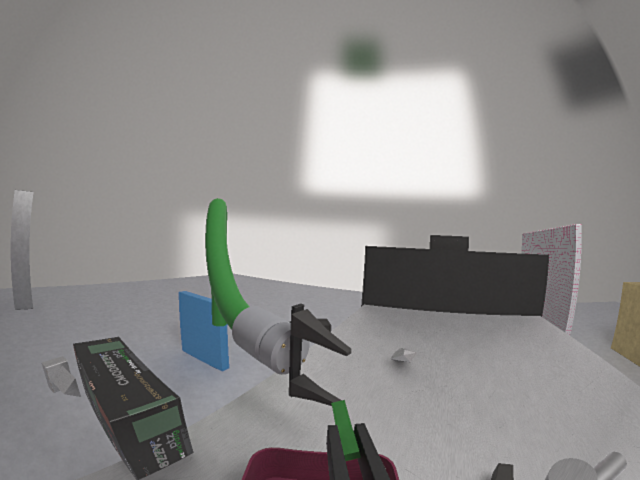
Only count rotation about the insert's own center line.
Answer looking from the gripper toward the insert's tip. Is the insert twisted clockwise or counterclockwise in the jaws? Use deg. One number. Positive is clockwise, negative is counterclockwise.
-16

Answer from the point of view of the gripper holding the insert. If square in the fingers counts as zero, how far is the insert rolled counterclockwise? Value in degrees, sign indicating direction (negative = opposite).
16

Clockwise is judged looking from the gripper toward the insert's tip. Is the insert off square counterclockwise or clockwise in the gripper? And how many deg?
Counterclockwise, 16°
